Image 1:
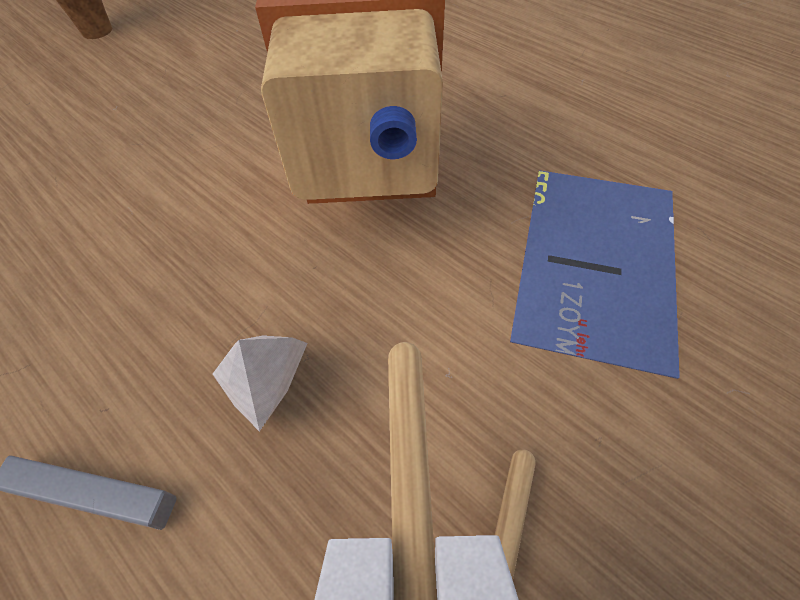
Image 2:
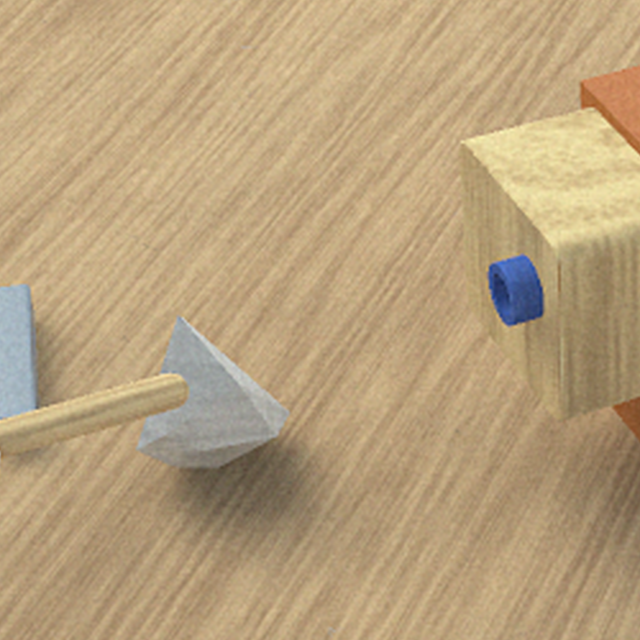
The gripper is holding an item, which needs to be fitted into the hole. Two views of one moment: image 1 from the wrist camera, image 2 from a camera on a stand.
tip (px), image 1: (404, 344)
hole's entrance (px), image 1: (393, 140)
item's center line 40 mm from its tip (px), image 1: (413, 562)
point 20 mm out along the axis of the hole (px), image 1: (396, 192)
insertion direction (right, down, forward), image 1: [-0.04, -0.85, 0.53]
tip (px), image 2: (187, 386)
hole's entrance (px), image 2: (501, 294)
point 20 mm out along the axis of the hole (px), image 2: (407, 322)
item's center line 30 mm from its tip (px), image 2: (26, 432)
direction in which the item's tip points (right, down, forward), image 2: [0.87, -0.25, 0.42]
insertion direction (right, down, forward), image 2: [0.86, -0.26, 0.43]
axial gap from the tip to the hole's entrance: 63.8 mm
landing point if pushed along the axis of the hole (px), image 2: (501, 294)
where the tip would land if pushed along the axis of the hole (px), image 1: (393, 140)
